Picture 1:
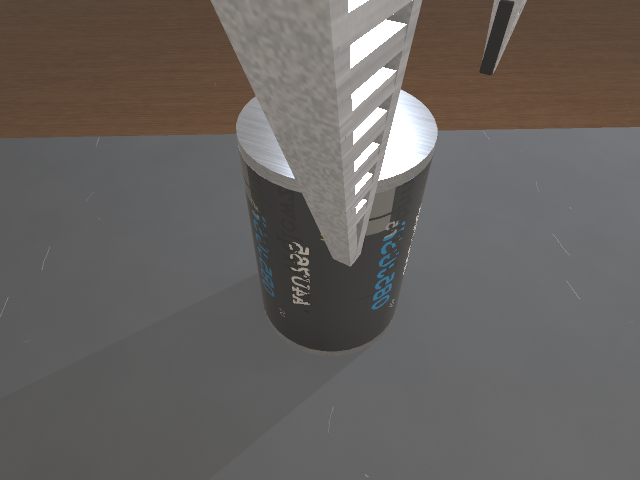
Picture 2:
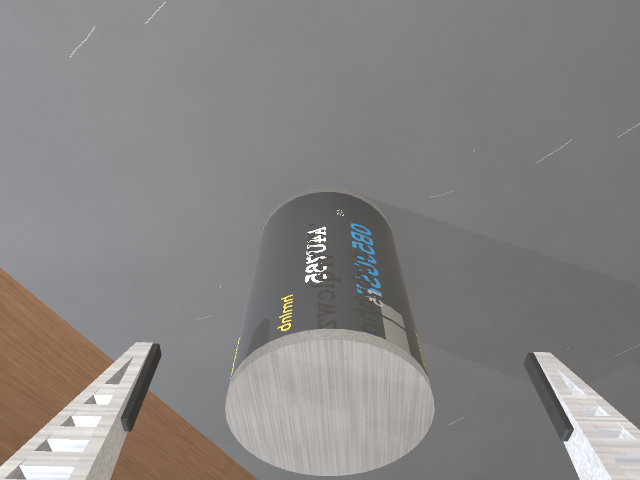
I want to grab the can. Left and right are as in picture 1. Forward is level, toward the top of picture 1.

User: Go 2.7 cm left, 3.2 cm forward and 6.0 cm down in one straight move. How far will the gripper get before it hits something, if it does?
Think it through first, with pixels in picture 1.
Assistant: Path of the gripper's tip: (435, 139) to (339, 209)
Height above the table: 11.7 cm to 5.7 cm
Nothing is in the way.
Answer: All the way
